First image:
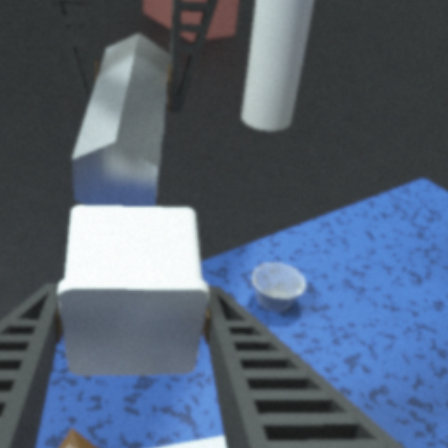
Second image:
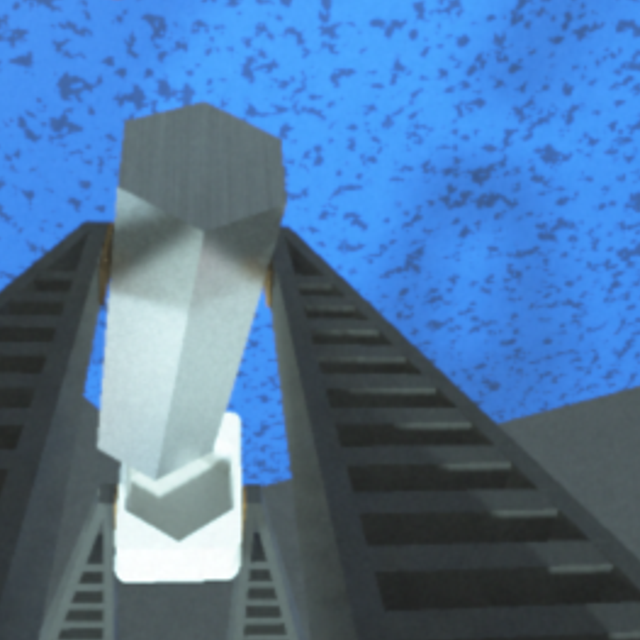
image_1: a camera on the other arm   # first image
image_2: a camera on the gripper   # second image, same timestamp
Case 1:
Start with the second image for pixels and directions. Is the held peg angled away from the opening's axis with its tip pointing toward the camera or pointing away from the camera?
toward
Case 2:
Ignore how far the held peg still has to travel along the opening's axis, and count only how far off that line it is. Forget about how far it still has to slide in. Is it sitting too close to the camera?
No
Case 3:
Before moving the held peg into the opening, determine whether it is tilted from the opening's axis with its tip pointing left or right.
left
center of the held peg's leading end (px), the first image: (115, 183)
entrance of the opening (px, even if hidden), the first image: (133, 254)
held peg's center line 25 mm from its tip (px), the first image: (122, 146)
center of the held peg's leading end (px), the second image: (157, 419)
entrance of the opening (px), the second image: (180, 477)
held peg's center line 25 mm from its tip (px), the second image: (167, 368)
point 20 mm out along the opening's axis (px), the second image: (181, 453)
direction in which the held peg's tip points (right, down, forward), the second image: [-0.21, 0.67, 0.71]
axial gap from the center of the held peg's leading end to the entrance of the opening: 36.5 mm
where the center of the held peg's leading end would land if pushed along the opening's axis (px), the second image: (159, 467)
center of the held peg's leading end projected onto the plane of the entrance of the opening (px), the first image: (112, 260)
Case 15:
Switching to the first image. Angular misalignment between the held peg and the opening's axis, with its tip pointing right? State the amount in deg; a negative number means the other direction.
-6
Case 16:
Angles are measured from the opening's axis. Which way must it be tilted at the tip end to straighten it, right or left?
right
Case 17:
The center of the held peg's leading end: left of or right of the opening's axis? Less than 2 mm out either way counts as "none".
left
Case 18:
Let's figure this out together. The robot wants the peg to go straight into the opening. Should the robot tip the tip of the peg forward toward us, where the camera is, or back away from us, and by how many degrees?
Back away from us, 6 degrees.
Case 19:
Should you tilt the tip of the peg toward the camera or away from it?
away
